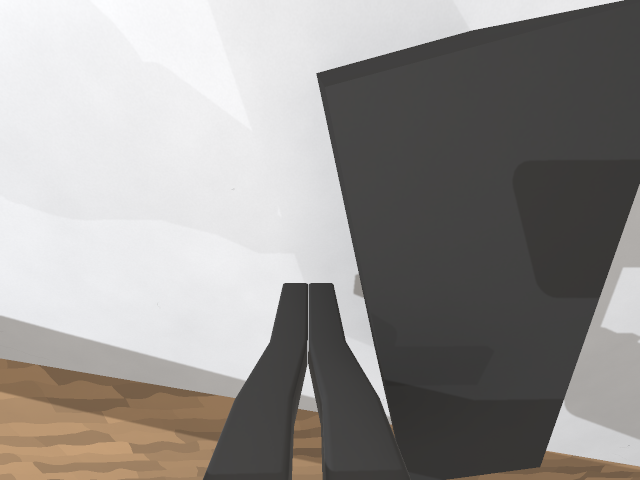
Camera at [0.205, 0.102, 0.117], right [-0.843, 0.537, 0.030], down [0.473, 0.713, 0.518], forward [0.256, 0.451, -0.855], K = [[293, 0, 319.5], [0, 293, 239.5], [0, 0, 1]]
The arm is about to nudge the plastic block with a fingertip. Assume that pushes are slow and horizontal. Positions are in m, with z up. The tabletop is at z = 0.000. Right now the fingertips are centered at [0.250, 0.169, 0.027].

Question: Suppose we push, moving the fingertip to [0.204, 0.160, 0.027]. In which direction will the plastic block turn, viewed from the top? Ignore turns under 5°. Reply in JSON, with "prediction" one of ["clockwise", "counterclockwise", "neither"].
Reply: {"prediction": "clockwise"}
